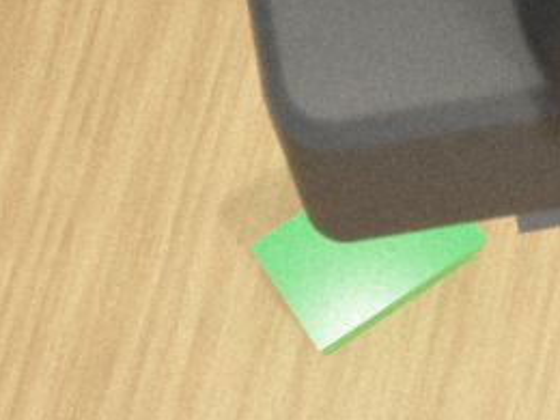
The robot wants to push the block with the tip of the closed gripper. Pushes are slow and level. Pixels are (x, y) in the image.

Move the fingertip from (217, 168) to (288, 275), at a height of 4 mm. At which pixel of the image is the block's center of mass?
(368, 252)

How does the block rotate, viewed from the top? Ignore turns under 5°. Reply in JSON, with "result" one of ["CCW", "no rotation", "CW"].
{"result": "CCW"}
